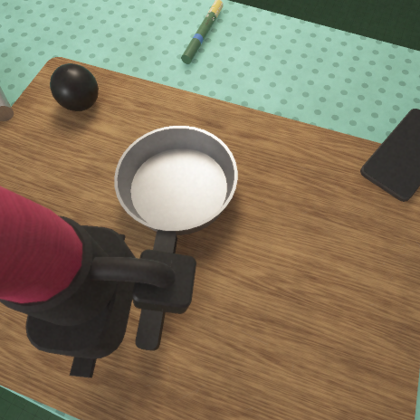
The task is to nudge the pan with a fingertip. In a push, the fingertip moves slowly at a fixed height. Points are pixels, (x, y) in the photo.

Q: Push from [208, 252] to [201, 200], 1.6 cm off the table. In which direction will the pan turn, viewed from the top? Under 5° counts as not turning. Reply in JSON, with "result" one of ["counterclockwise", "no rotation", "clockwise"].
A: {"result": "counterclockwise"}
